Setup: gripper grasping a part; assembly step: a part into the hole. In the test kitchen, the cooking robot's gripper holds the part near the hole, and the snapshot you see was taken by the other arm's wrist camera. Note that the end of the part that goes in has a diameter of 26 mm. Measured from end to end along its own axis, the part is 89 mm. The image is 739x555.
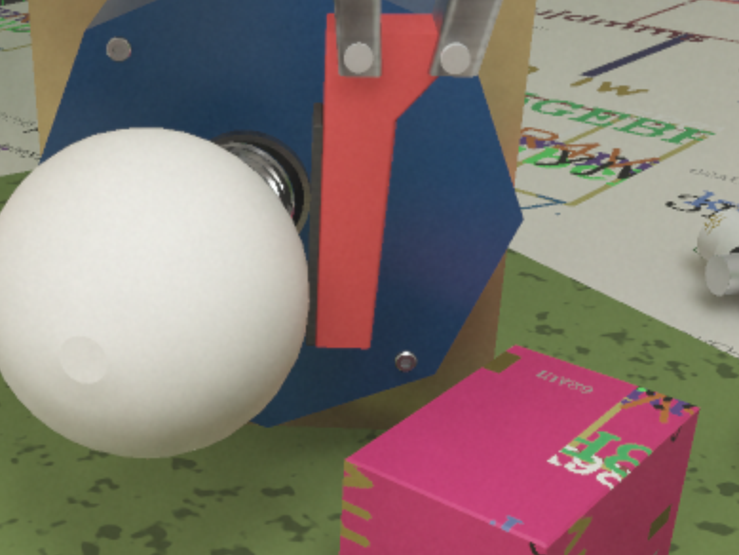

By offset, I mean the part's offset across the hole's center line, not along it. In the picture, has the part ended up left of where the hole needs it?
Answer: Yes
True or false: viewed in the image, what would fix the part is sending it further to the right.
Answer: True
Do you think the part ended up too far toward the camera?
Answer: Yes
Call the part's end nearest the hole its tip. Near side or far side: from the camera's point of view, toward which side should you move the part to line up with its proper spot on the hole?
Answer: Far side
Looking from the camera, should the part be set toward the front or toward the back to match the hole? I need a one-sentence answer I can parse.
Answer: It should be set toward the back.
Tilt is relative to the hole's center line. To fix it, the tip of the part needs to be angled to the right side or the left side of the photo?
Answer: It needs to be angled to the left side.
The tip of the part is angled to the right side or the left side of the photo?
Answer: It is angled to the right side.
